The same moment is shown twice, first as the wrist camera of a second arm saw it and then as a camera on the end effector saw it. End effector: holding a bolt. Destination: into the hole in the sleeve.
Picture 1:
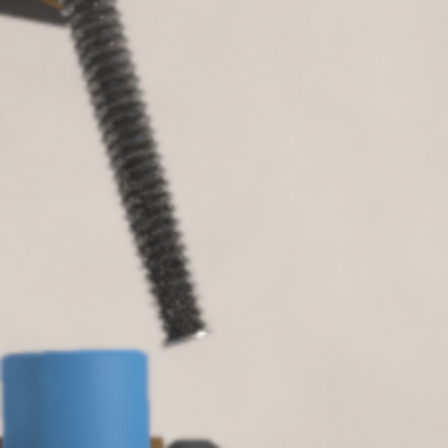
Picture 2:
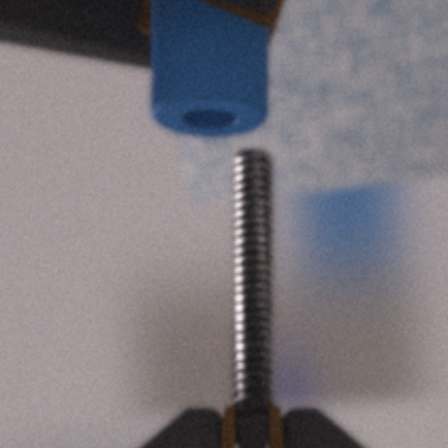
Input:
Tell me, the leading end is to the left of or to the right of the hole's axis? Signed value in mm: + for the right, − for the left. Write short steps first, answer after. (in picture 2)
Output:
Leading end at [252, 158], hole at [209, 119]
Gap along the axis ≈ 0.9 mm
Pushed straight in, it lands at [252, 150]
Its miss has a component of 43.5 px to the right
Scale that way ≈ 8.94 px/mm
Offset = 43.5 / 8.94 = 4.9 mm
Answer: 4.9

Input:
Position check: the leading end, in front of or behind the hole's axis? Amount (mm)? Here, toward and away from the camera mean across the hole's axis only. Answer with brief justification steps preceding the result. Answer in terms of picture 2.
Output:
Picture 2: leading end at [252, 158], hole at [209, 119]
Picture 1: leading end at [188, 341], hole at [74, 352]
Let g be the gap along the axis, d the offset away from picture 2's camera, and s the offset to the right in picture 2
s ≈ 4.9 mm
In picture 2 it looks 4.1 mm out along the axis: 0.95 g + 0.32 d - 0.01 s = 4.1
In picture 1 it looks 10.1 mm across the axis (right is positive): 1.0 d - 0.05 s = 10.1
Solving: g = 0.9 mm, d = 10.3 mm
Answer: Behind, 10.3 mm

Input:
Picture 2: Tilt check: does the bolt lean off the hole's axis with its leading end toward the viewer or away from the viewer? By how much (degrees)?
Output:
Away, 15°
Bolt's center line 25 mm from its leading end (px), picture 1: [106, 64]
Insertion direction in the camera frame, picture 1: [0.03, 1.00, 0.07]
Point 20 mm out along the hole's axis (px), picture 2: [208, 310]
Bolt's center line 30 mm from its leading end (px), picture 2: [252, 403]
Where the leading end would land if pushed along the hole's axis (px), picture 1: [188, 351]
